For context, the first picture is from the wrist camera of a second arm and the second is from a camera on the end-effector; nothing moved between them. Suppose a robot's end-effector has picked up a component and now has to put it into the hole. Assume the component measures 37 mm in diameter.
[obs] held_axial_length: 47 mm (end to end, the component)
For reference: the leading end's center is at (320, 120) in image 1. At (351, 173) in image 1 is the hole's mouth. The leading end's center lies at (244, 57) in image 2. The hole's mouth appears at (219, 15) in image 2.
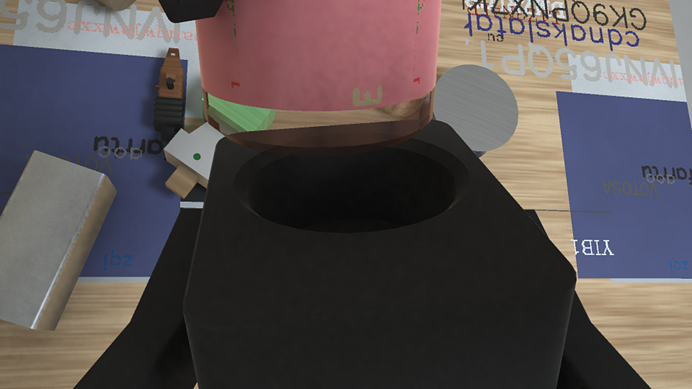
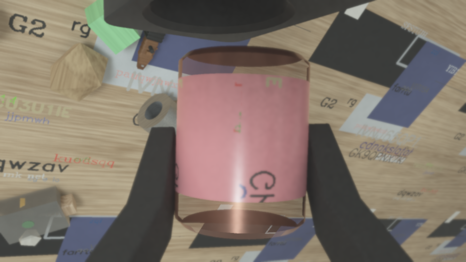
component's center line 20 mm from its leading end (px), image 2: (242, 127)

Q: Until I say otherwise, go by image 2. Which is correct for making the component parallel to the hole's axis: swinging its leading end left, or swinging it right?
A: left
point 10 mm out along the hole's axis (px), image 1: (349, 121)

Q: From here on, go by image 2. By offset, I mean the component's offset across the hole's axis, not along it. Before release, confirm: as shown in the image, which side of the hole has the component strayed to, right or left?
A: Right

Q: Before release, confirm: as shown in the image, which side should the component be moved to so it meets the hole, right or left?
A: Left
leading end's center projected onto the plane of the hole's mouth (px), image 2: (243, 15)
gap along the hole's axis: 12.0 mm

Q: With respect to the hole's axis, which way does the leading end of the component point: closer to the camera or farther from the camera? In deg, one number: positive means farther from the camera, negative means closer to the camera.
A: 0
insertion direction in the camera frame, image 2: [-0.02, -1.00, -0.01]
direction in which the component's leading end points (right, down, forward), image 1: [-0.01, 0.91, 0.42]
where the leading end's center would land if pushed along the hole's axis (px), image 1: (323, 185)
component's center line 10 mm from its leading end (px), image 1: (319, 60)

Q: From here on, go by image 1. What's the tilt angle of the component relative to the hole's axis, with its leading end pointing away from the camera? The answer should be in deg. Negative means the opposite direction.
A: -2

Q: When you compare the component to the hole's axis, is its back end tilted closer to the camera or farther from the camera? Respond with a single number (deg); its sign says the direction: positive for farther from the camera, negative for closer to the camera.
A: 2

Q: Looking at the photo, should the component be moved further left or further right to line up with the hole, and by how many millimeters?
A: Further right, 5.0 mm

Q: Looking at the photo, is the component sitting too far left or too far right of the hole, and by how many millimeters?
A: Too far left, 5.0 mm
